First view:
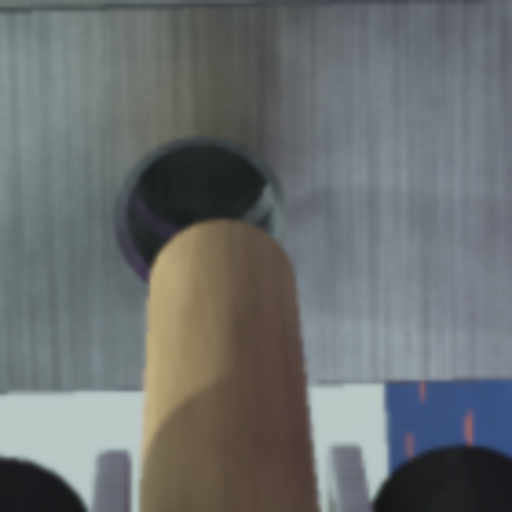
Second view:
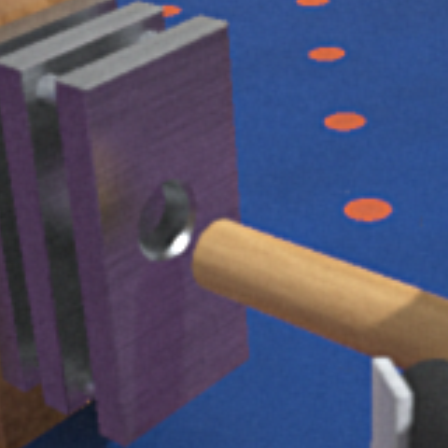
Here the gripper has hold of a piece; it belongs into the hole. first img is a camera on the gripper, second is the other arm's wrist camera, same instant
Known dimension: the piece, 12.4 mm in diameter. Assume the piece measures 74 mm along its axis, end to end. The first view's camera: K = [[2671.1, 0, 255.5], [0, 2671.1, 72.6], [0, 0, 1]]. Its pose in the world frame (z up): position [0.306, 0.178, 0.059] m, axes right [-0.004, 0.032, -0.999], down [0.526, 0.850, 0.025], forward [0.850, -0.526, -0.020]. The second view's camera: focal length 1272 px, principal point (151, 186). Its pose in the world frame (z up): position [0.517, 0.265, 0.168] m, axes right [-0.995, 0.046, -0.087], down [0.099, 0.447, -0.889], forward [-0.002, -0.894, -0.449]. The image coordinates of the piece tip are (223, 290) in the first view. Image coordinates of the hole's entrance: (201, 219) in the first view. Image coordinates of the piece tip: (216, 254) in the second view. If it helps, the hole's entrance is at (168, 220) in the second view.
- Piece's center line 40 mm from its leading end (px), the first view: (228, 484)
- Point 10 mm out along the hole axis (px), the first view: (202, 256)
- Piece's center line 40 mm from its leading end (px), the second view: (413, 330)
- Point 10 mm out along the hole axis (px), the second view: (209, 235)
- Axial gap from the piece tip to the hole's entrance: 13.2 mm
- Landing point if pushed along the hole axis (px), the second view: (161, 232)
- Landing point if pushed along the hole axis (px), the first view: (221, 240)
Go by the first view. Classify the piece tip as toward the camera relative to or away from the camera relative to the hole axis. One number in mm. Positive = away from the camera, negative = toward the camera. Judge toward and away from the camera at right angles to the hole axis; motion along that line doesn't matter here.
2.0
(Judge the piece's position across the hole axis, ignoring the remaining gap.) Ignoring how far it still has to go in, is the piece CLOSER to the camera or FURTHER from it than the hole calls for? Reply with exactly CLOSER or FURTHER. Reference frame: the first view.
FURTHER
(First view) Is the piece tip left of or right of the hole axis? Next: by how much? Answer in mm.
Right, 1.7 mm
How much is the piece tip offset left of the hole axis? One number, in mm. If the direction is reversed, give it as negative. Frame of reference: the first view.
-1.7
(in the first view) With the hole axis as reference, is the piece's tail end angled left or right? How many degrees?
0°
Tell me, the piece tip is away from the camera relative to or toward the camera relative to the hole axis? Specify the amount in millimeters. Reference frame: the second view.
Toward, 0.5 mm
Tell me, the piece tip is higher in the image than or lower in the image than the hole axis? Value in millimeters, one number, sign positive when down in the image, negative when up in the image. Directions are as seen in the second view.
2.6
